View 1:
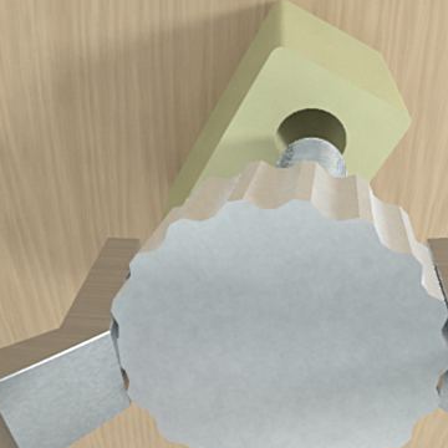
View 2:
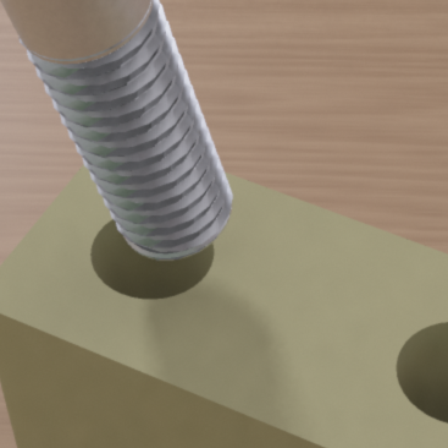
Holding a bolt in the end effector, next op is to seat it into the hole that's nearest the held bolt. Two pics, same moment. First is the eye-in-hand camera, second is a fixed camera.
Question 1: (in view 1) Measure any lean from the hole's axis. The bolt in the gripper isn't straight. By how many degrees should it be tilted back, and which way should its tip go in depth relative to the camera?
14°, tip toward the camera

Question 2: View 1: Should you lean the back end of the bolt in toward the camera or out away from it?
away

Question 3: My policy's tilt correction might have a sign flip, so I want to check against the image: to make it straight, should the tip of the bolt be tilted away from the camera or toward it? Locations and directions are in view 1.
The tip should be tilted toward the camera.

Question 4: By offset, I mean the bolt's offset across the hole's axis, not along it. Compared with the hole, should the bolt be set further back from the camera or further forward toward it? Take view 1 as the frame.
Further forward

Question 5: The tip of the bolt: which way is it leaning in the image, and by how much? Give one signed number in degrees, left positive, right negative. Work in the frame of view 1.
-4°

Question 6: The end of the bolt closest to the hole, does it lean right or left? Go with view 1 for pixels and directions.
It leans right.

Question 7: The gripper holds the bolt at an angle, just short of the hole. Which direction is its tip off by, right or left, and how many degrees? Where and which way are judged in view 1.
Right, 4 degrees
